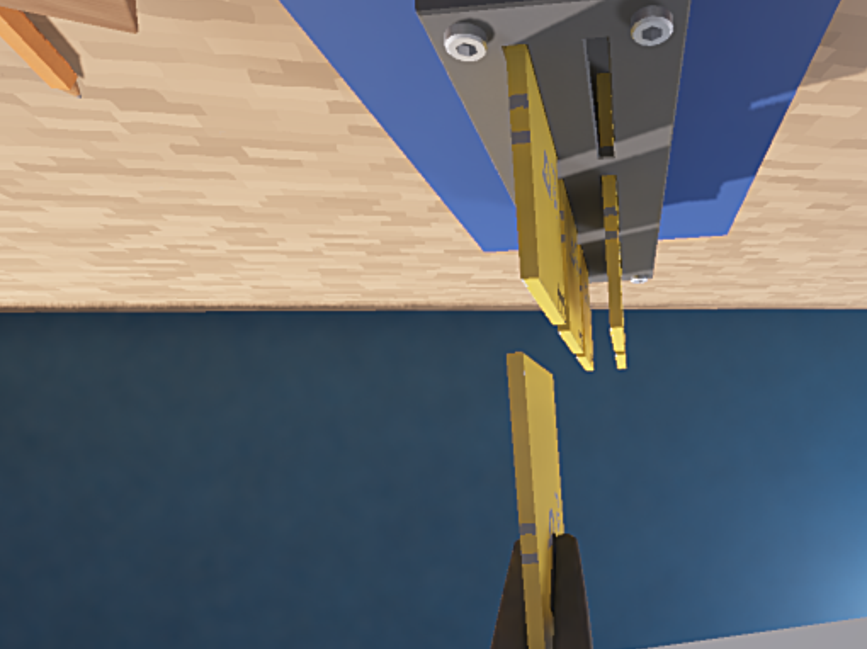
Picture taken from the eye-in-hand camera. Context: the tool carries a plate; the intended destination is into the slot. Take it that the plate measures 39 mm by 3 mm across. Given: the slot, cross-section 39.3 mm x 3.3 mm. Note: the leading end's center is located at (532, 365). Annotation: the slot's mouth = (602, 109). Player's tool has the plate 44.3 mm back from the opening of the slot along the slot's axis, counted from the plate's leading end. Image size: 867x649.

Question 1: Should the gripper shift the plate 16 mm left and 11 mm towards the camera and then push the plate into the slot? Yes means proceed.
No. That move goes the wrong way. Shift the plate 16 mm right and 11 mm towards the camera. Then slide it straight in.
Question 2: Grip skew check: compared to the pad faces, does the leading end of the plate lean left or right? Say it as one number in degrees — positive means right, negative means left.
1
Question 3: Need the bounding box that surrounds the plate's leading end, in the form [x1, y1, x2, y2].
[506, 352, 552, 375]
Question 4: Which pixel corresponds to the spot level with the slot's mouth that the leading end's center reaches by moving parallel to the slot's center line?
(518, 141)
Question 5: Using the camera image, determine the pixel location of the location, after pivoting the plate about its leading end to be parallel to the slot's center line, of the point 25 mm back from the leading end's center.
(540, 486)
